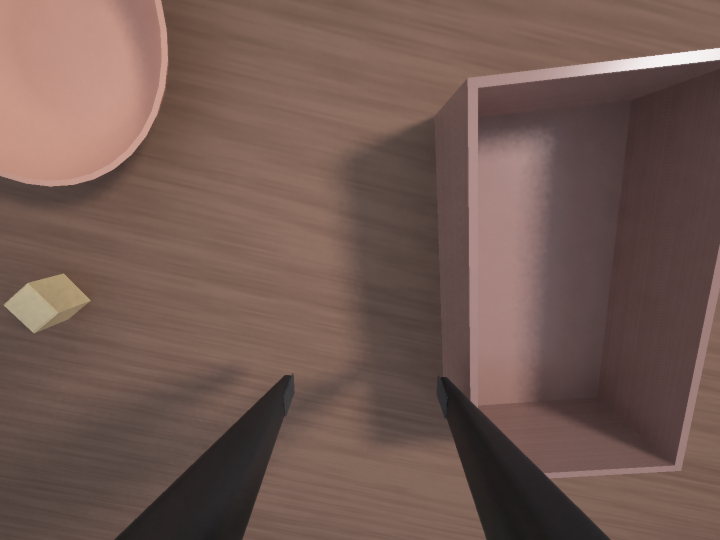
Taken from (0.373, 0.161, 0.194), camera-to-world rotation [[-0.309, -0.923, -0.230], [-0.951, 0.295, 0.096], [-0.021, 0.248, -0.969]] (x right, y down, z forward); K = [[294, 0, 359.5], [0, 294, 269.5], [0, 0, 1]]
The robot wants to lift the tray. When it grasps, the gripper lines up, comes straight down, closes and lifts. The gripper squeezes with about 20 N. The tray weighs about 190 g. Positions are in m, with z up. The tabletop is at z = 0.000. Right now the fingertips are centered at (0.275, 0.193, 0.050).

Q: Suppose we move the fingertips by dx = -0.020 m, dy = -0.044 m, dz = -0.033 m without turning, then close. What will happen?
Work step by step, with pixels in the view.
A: Open fingertips: (377, 360) and (497, 361)
Their height above the table: 0.017 m
Way in: clear.
The fingers overlap it by 0.043 m from their tips.
Width at the pads: 0.004 m
Once gripped, the pads press on it head-on.
Weight: about 190 g
Center of mass: (544, 282), 0.075 m horizontally from the middle of where it's gripped
The pads can hold that.
Answer: It's held firmly, and lifts cleanly.

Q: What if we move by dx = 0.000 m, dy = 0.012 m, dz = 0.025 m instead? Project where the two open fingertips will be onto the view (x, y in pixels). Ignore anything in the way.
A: (258, 421) and (424, 424)

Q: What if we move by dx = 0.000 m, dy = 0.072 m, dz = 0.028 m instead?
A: (145, 455) and (307, 458)
